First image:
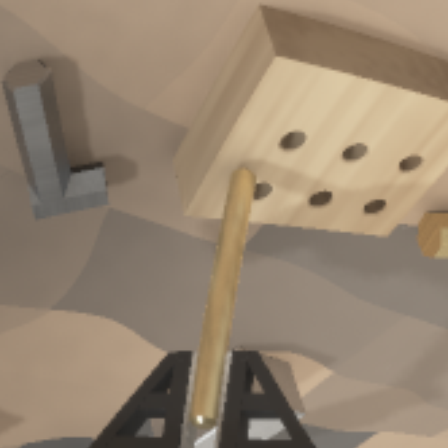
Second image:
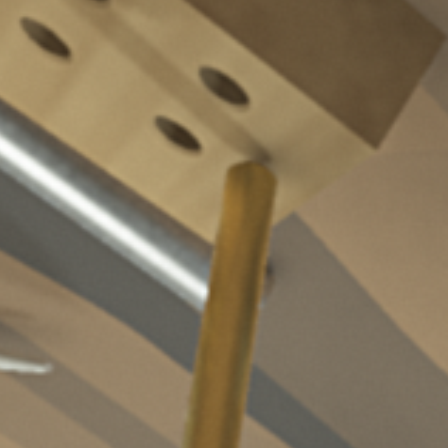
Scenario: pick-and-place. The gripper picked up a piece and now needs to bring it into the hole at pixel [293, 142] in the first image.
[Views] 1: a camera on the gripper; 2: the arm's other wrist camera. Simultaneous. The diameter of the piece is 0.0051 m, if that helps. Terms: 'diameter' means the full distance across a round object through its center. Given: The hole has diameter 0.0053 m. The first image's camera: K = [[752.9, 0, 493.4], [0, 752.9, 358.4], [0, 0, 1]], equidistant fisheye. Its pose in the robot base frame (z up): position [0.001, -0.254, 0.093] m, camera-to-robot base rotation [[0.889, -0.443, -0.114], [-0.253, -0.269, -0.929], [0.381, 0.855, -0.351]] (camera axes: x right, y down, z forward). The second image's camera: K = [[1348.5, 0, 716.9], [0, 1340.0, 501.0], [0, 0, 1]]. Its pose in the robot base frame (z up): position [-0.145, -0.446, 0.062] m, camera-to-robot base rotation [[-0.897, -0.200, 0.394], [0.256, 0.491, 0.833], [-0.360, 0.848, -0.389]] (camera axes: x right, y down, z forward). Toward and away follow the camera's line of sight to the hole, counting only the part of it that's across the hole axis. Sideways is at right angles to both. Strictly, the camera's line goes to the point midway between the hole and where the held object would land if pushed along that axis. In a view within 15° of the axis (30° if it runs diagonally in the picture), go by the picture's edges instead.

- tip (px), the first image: [244, 173]
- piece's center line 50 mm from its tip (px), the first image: [203, 422]
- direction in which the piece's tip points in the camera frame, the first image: [-0.01, -0.92, 0.40]
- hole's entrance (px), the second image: [175, 136]
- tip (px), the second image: [253, 171]
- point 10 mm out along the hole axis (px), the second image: [125, 208]
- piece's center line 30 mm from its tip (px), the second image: [212, 430]
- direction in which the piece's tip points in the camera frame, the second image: [-0.01, -0.92, 0.40]
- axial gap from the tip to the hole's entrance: 1.9 mm
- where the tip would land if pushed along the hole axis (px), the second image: [262, 157]
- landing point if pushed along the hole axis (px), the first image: [242, 166]
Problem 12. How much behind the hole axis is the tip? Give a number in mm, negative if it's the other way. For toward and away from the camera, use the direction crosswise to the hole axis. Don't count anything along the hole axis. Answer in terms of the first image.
2.0
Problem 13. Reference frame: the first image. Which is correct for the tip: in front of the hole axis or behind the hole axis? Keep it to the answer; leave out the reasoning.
behind
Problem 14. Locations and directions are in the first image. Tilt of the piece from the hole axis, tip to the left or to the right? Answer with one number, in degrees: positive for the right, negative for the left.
22
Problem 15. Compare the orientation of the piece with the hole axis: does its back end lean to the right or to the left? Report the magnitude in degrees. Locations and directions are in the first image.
left, 22 degrees
